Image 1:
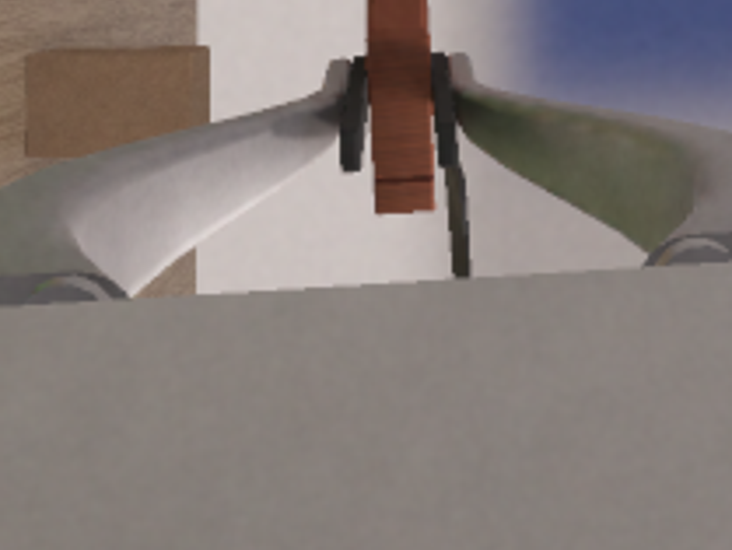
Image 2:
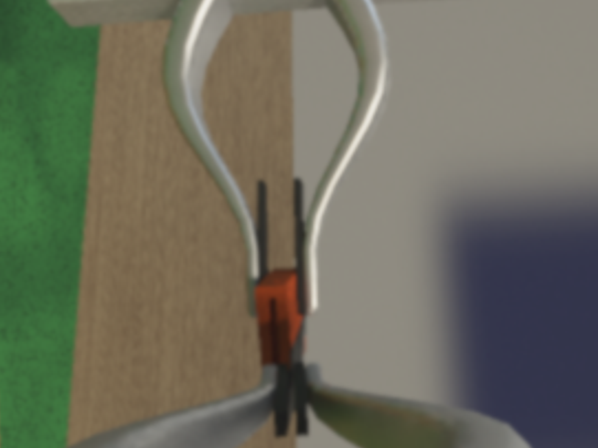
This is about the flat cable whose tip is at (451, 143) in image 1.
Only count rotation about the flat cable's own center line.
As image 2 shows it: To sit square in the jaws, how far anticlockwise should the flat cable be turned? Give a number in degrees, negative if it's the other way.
5.9

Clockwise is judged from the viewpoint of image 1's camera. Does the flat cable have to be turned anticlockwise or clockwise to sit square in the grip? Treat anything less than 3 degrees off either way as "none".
clockwise

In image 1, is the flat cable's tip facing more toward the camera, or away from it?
toward

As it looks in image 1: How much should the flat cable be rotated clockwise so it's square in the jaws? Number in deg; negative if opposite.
5.9
